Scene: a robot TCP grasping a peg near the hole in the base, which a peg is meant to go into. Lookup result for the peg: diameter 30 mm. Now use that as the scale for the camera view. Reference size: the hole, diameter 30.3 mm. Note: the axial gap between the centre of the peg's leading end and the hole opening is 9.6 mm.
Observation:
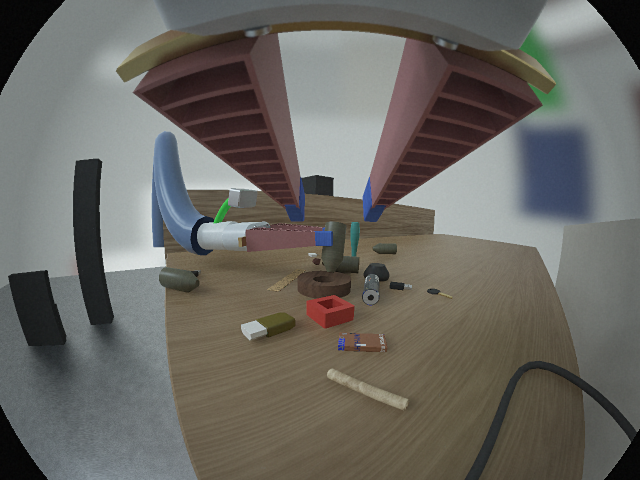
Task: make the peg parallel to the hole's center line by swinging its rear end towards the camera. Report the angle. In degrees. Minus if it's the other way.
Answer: 19
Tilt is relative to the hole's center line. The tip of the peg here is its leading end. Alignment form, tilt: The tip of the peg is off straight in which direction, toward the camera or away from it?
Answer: The tip is off straight by 19° toward the camera.
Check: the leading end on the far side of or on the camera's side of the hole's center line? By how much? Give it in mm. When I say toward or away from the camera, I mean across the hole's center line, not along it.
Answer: Hard to tell from this view: somewhere between 7 mm to the camera's side and 13 mm to the far side. I'd look again from closer, or from another side.
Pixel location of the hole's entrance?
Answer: (324, 279)
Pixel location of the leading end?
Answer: (330, 272)
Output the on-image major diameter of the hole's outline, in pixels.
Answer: 22
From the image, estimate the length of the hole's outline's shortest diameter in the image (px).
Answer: 6
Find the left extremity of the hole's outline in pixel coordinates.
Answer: (313, 278)
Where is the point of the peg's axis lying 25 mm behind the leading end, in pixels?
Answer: (332, 254)
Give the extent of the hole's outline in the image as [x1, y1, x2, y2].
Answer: [313, 276, 335, 282]
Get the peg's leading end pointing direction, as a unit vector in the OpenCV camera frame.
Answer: [-0.12, 0.98, -0.18]
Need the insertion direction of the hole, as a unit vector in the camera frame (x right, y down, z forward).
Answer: [-0.03, 0.99, 0.16]
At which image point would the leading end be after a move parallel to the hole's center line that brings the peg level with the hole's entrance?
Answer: (330, 279)
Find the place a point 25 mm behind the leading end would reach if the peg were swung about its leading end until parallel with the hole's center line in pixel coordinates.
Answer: (331, 254)
